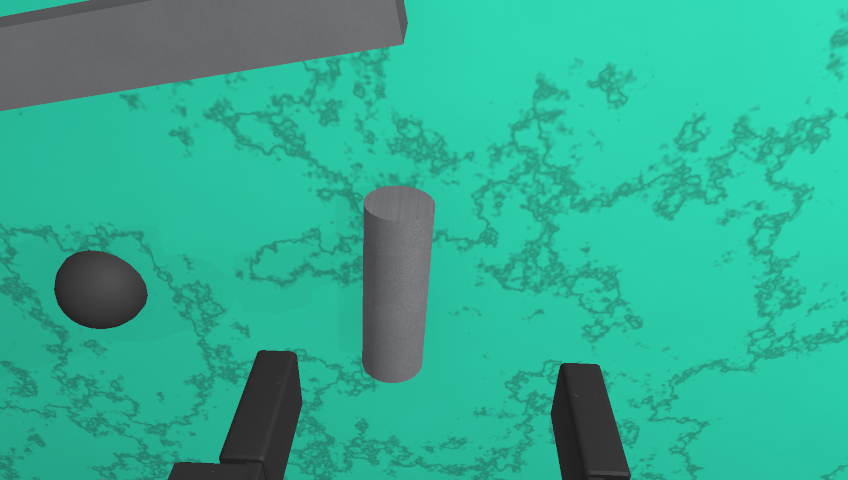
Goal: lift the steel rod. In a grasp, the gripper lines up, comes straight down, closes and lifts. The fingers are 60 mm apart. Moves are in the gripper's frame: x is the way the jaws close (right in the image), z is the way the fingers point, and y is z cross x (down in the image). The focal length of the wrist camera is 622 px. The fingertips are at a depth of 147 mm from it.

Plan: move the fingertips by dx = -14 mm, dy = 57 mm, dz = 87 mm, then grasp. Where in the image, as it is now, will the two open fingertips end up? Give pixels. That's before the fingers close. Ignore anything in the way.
(321, 321) and (469, 327)

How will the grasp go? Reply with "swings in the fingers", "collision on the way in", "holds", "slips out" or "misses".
holds
